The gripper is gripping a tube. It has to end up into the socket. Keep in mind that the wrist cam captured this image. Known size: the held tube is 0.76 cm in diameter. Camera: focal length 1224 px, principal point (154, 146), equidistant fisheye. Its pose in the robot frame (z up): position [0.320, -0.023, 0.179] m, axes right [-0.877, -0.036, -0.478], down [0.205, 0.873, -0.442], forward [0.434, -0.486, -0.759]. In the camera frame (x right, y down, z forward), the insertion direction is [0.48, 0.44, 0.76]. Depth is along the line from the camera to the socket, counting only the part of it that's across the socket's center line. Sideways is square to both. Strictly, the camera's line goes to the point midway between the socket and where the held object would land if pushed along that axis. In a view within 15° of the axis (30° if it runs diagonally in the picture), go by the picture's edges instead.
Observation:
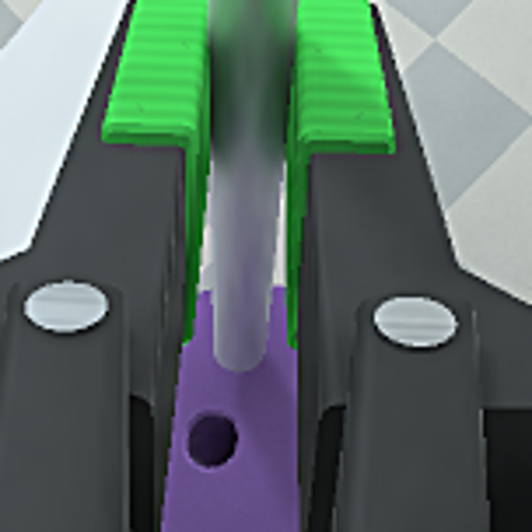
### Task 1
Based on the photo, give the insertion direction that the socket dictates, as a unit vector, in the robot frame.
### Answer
[0.00, 0.00, -1.00]
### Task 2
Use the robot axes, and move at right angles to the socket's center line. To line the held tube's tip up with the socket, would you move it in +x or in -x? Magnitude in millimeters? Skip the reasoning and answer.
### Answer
+x, 6 mm
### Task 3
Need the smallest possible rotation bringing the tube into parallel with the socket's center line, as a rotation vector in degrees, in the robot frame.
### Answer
[-1, 26, 0]
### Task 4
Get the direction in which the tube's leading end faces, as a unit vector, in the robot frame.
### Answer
[0.44, 0.01, -0.90]
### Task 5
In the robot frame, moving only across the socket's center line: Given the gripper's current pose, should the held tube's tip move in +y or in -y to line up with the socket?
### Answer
+y
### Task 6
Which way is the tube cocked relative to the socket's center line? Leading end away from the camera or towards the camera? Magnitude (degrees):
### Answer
away, 21 degrees
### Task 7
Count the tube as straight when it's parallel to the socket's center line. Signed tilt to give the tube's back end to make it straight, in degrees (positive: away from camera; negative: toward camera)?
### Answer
+21°
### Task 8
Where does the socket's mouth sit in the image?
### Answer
(210, 439)
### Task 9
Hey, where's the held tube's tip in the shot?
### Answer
(239, 347)
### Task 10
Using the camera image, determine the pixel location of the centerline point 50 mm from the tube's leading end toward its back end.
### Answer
(246, 184)
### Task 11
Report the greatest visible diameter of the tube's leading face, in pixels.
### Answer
53 px
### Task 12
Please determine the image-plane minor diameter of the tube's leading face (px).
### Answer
49 px
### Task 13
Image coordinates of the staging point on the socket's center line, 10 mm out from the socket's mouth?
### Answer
(178, 422)
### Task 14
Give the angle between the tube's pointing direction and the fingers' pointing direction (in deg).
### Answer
58 degrees
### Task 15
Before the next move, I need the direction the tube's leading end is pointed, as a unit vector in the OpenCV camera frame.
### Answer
[0.05, 0.50, 0.87]
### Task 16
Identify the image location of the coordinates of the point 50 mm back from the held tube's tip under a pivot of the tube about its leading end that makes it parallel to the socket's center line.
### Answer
(48, 206)
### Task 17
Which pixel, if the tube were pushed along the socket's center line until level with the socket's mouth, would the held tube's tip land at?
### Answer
(249, 354)
